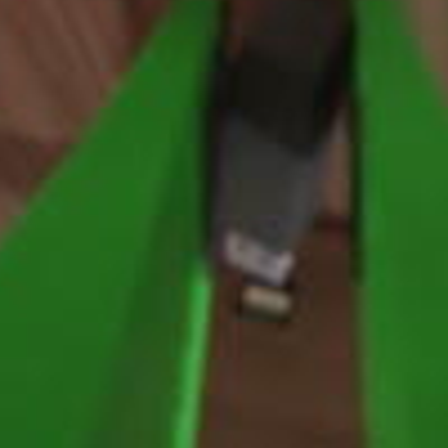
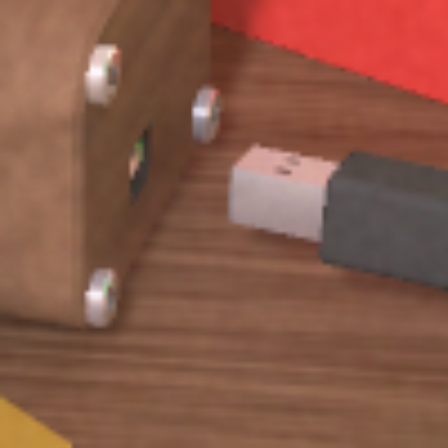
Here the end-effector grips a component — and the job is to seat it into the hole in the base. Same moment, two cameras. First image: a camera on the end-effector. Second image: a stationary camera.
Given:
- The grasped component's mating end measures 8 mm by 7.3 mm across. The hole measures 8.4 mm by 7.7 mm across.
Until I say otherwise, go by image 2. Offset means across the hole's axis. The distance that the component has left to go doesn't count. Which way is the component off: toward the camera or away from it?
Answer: Away from the camera, 1.5 mm.
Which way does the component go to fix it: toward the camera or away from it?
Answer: Toward the camera, 1.5 mm.
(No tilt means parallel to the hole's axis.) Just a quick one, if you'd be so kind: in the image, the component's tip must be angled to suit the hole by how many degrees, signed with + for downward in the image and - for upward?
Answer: +2°
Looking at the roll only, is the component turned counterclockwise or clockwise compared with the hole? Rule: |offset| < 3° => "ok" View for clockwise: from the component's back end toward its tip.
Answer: Clockwise
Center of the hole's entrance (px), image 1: (267, 295)
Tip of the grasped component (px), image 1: (263, 249)
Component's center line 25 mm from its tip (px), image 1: (277, 158)
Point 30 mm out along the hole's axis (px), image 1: (269, 193)
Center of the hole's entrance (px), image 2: (140, 164)
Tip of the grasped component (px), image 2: (239, 185)
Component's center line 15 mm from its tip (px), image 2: (359, 211)
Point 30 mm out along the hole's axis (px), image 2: (385, 207)
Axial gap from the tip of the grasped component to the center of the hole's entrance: 11.9 mm
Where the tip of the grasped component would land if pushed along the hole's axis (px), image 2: (143, 168)
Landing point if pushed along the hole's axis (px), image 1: (262, 287)
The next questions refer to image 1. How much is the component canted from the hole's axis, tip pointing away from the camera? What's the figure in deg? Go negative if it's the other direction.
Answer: 1
